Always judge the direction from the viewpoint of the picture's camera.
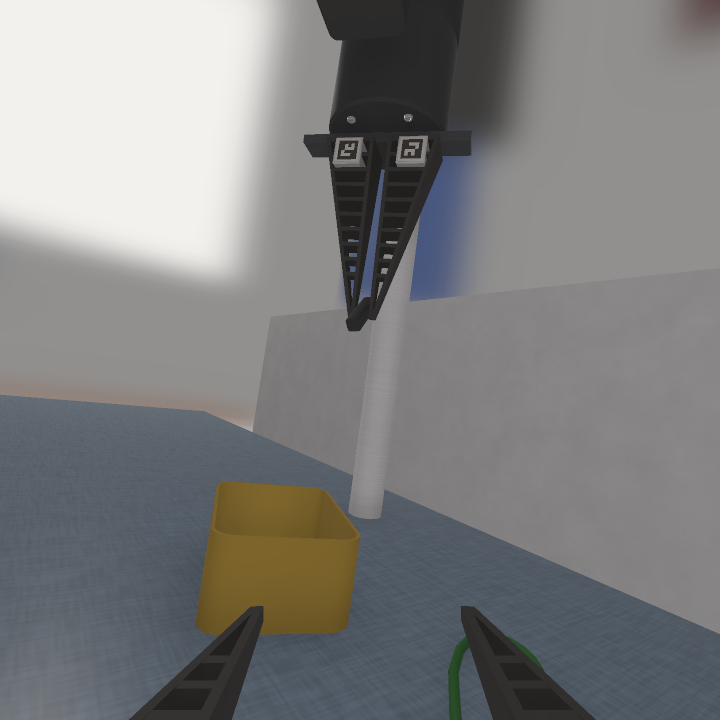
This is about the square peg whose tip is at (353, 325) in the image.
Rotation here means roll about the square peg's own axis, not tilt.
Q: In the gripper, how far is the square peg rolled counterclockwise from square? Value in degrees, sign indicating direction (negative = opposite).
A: +11
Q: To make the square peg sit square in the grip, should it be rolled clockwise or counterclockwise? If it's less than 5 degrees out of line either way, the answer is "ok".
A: clockwise
